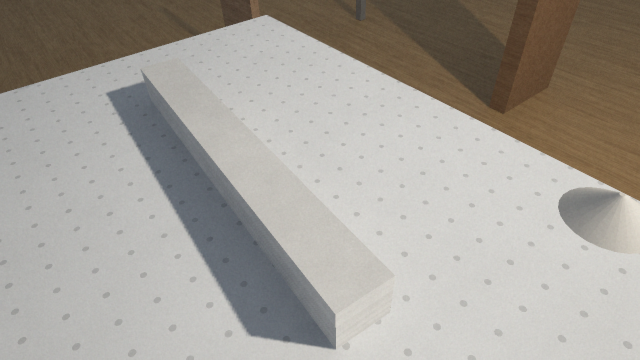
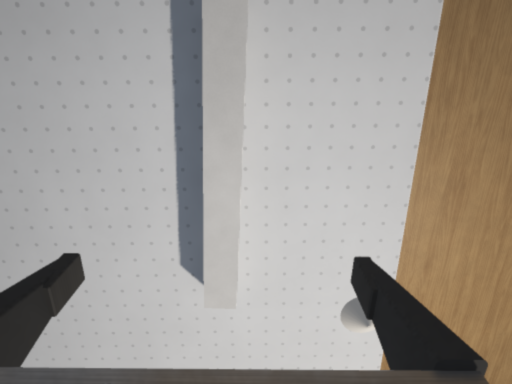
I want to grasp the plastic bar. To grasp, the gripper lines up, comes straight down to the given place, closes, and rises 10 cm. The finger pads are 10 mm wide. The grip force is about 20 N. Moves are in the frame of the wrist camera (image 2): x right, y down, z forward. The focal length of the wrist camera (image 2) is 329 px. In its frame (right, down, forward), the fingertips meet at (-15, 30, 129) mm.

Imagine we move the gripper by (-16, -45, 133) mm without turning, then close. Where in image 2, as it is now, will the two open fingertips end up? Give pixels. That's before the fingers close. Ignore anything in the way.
(151, 171) and (283, 173)

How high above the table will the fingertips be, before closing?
11 mm

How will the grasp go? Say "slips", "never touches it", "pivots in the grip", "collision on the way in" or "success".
success

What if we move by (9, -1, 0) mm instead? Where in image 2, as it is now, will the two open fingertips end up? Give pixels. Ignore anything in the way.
(107, 263) and (375, 266)

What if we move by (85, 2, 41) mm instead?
(290, 251) and (492, 253)

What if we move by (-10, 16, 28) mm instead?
(92, 286) and (313, 289)

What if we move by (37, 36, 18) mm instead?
(187, 337) and (421, 339)

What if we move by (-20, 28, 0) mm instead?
(32, 339) and (301, 341)
